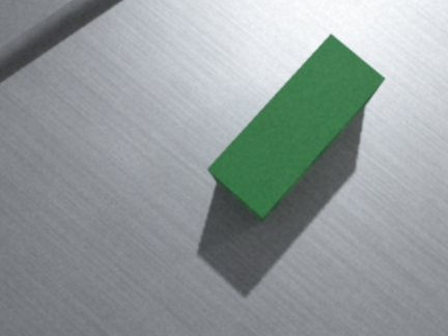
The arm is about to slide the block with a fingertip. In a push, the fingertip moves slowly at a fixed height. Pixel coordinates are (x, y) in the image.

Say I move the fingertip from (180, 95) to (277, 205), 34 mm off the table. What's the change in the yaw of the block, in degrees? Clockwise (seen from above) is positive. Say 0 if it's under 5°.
-48
